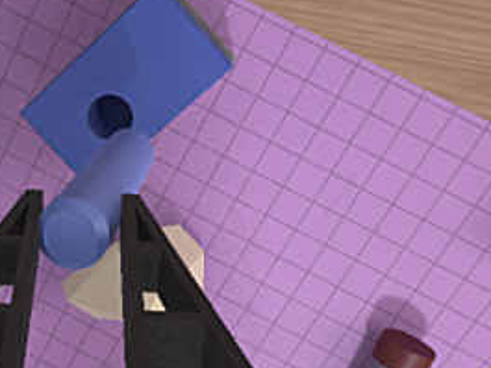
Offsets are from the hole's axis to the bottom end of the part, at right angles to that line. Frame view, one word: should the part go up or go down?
up
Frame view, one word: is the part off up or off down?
down
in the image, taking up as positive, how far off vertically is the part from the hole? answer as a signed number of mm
-6.1 mm
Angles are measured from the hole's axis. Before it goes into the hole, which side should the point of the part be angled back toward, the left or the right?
It should be angled back toward the left.
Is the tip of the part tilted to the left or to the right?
The tip is tilted to the right.
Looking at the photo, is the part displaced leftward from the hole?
No
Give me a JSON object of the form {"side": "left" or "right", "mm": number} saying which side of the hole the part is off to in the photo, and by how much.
{"side": "right", "mm": 9.3}
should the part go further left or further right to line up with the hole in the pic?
further left
